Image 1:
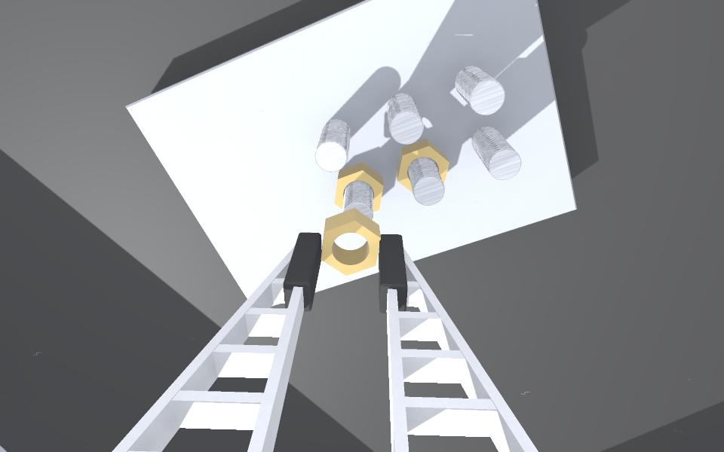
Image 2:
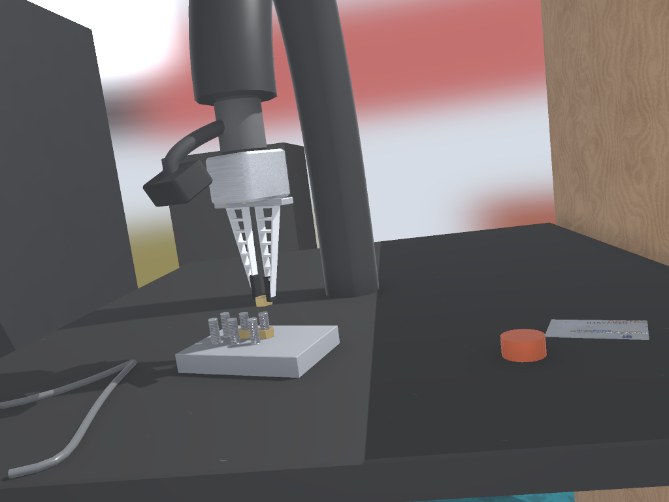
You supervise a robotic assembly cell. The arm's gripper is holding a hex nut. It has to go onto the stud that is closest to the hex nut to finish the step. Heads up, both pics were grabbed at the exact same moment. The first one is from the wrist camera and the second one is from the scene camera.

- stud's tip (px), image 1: [357, 216]
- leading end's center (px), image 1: [350, 234]
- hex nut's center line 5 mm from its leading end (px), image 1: [350, 243]
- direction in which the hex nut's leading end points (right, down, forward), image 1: [-0.03, -0.47, 0.88]
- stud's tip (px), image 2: [262, 312]
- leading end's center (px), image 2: [264, 304]
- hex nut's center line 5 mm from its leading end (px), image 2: [263, 300]
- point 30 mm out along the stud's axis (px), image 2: [258, 283]
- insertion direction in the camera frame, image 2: [0.12, 0.98, 0.14]
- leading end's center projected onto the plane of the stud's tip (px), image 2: [265, 312]
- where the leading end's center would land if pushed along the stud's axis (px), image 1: [351, 222]
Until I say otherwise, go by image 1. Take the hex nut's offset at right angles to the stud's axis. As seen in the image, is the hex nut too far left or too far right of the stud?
Too far left
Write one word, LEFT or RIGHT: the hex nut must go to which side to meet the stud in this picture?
RIGHT
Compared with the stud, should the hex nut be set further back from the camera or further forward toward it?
Further forward
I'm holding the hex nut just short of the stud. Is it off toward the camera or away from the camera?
It's off away from the camera.
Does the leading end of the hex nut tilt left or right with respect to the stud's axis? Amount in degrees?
3 degrees left
